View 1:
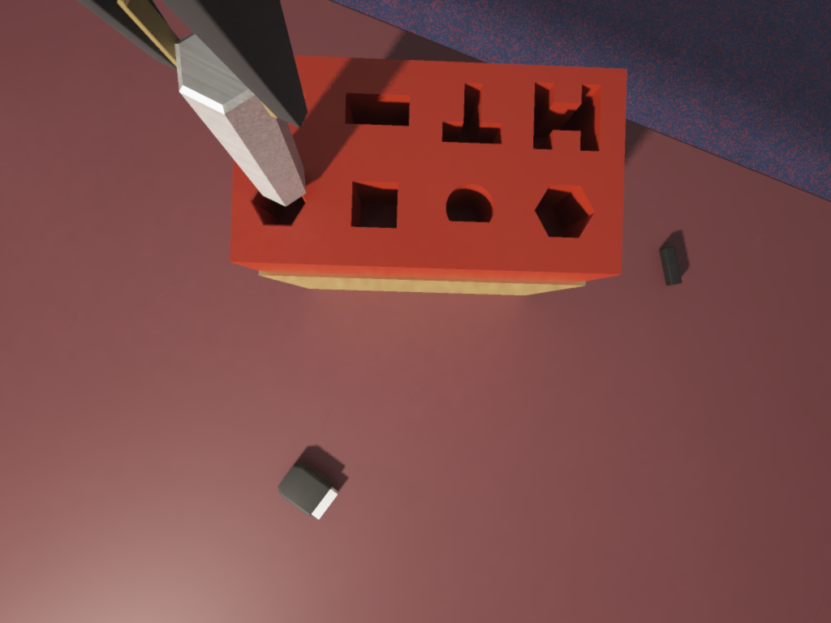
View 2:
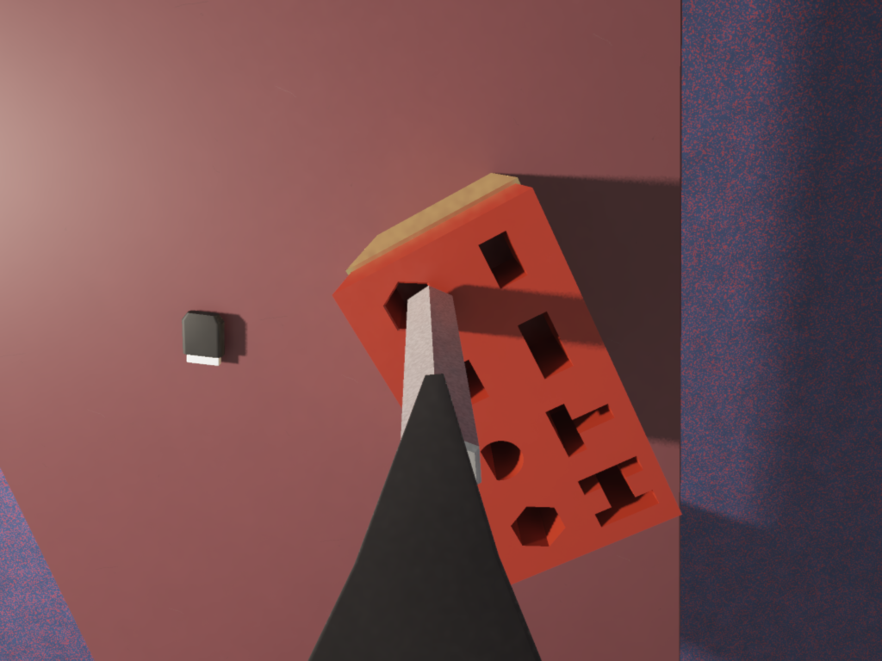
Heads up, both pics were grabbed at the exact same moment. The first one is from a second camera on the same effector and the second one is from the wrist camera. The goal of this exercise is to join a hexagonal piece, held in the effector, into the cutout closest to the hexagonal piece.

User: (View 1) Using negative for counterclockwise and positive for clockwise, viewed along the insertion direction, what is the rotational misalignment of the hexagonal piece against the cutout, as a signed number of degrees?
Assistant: +23°

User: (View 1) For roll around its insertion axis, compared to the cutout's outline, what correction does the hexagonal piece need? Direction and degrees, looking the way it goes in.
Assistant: Counterclockwise 23°

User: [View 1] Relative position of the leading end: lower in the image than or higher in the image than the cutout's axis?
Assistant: higher

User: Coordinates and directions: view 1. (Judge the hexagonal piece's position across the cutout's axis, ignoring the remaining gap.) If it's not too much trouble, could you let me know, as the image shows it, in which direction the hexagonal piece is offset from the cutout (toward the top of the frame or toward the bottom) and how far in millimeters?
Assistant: Toward the top of the frame, 7 mm

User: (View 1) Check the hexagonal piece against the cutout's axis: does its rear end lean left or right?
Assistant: right

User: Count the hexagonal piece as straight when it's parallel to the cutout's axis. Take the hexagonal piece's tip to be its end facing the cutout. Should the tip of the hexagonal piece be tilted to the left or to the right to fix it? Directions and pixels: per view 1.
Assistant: The tip should be tilted to the right.
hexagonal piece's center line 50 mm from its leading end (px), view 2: (435, 368)

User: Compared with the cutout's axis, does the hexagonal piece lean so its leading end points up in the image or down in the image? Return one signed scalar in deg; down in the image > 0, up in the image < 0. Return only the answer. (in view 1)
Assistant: -1

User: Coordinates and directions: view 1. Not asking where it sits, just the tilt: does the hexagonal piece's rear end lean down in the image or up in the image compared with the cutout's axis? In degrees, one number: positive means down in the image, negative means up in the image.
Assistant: 1
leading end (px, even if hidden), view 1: (283, 182)
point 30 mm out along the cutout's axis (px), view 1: (256, 181)
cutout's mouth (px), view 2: (412, 307)
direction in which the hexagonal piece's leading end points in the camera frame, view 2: [-0.04, -0.41, 0.91]
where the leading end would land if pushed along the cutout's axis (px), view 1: (286, 185)
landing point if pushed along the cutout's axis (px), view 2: (431, 305)
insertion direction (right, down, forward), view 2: [0.00, -0.31, 0.95]
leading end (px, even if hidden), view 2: (431, 308)
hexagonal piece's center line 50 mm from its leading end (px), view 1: (261, 141)
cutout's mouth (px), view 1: (278, 201)

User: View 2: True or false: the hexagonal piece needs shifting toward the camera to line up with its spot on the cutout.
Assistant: False
